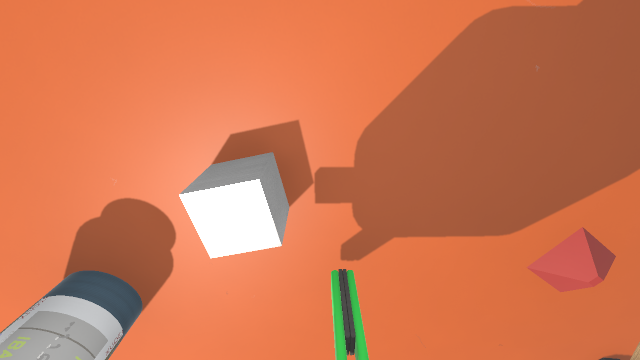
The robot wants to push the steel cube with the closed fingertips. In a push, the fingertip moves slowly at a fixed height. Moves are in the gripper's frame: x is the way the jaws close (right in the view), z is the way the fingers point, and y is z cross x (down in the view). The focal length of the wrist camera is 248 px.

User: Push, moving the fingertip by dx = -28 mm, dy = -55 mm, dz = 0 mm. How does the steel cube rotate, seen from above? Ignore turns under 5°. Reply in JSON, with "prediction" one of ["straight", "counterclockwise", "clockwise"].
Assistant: {"prediction": "counterclockwise"}
